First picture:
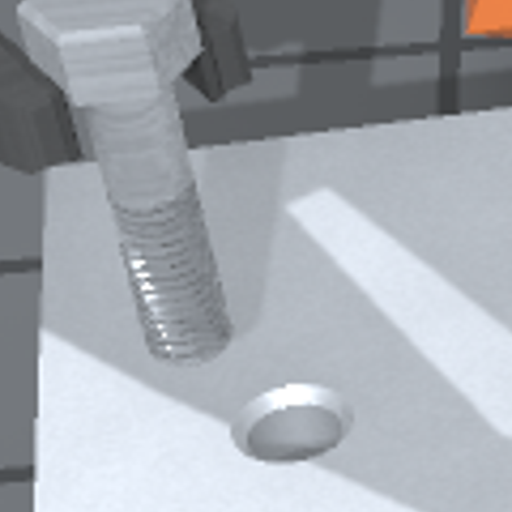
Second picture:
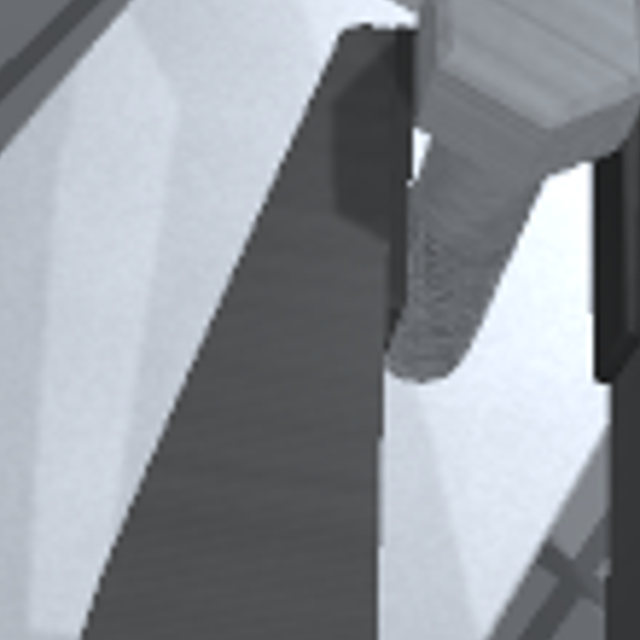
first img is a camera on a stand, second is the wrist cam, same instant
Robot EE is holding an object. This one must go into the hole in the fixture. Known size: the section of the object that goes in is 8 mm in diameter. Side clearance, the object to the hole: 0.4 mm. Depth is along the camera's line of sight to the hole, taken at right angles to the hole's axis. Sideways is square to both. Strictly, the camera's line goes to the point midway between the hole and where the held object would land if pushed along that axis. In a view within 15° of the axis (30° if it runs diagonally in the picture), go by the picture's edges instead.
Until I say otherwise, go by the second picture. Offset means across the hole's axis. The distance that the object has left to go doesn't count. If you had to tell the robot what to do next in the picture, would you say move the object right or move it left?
I'd say move it left.
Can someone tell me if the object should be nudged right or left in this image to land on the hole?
It should be nudged left.
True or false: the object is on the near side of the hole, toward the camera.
True
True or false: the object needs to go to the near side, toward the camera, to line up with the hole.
False
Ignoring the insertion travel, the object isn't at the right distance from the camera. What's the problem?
It's too close to the camera.
